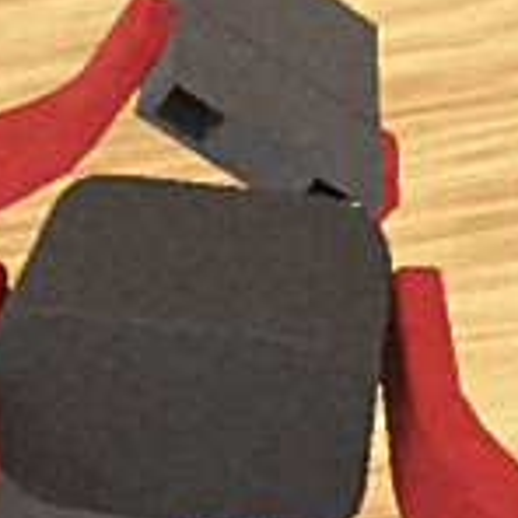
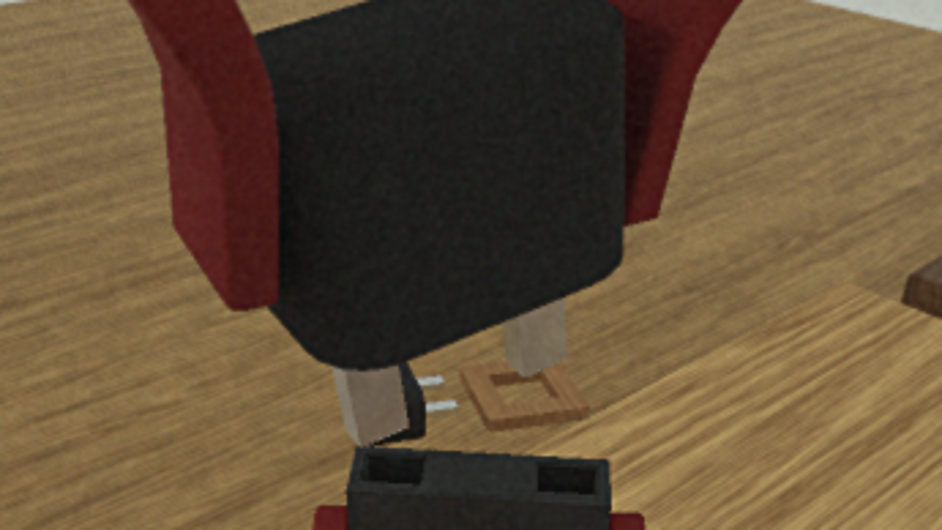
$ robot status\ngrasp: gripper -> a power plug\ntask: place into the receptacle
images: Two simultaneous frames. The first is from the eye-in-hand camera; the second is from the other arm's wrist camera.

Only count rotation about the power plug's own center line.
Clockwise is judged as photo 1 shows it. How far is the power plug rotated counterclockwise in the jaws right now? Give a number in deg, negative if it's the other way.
-1

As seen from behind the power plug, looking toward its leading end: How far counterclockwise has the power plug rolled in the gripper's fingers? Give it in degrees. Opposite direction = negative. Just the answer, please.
-1
